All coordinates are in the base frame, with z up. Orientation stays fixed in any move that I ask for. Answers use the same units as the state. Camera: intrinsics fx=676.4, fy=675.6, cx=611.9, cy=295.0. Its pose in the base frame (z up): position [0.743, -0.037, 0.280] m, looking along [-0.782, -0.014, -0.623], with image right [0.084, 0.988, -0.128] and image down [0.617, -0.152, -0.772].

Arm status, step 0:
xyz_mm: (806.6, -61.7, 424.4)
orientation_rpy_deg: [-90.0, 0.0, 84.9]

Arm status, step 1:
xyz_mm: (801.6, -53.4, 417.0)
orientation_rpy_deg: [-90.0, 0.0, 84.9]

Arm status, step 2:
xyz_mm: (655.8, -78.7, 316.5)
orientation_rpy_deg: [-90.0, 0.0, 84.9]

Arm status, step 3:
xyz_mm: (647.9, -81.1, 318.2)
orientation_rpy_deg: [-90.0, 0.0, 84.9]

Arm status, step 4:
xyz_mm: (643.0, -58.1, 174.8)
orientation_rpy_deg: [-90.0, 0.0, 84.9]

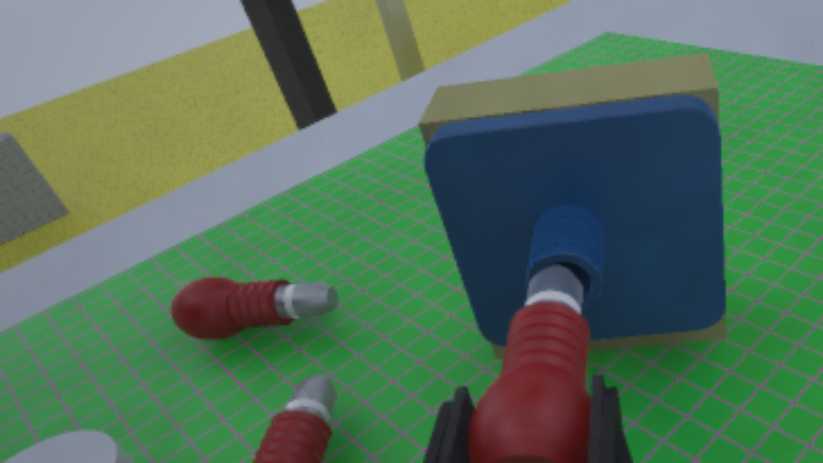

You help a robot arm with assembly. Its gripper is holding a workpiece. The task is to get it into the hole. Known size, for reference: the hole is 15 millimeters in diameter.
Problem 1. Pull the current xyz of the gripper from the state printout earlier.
(643.0, -58.1, 174.8)
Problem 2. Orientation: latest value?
[-90.0, 0.0, 84.9]
